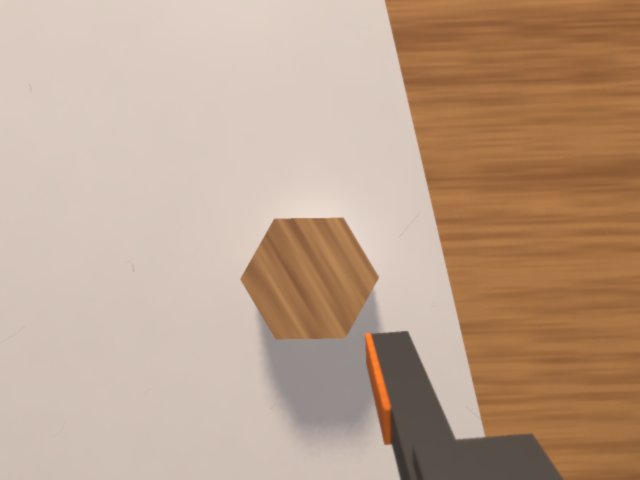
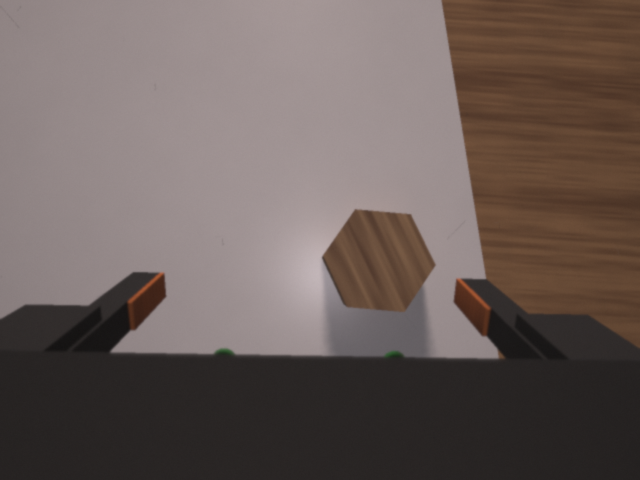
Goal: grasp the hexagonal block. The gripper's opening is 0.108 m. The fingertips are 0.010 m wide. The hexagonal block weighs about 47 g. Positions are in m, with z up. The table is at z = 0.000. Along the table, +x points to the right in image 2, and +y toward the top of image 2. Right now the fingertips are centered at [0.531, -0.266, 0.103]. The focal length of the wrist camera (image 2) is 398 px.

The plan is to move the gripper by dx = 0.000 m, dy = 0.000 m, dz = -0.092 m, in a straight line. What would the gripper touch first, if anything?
The hexagonal block
